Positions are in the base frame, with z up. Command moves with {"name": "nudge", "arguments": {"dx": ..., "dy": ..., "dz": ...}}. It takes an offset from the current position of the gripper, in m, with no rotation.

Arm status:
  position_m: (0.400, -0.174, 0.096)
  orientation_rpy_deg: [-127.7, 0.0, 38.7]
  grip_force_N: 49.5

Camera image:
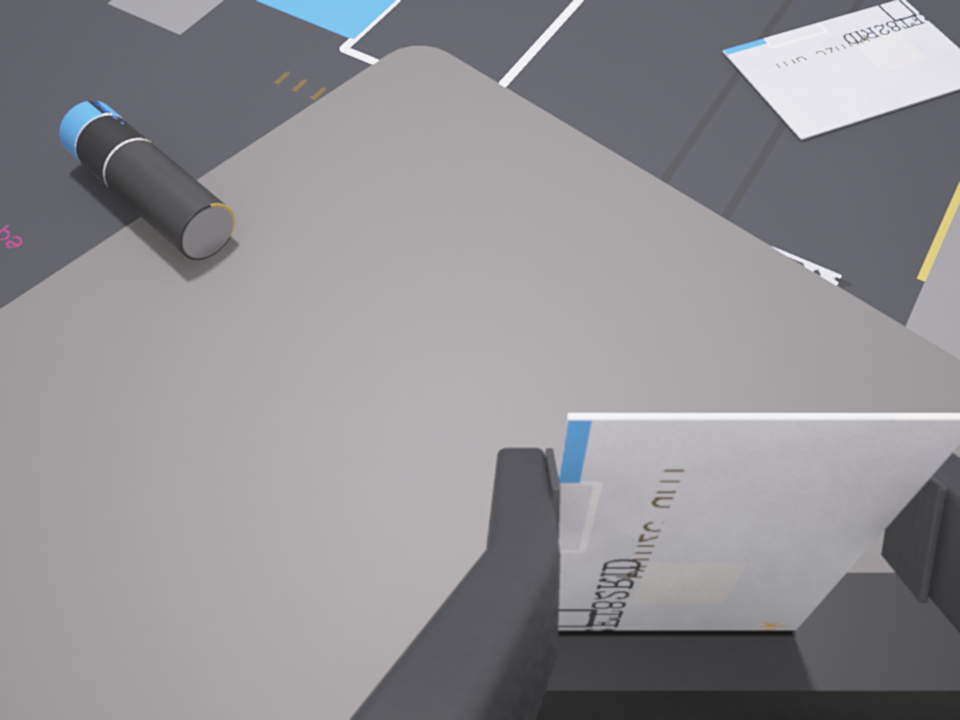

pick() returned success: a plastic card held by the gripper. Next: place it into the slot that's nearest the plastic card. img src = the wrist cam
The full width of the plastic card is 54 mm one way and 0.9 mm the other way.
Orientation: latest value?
[-127.7, 0.0, 38.7]
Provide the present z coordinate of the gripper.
0.096
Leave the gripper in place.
{"name": "nudge", "arguments": {"dx": 0.000, "dy": 0.000, "dz": 0.000}}
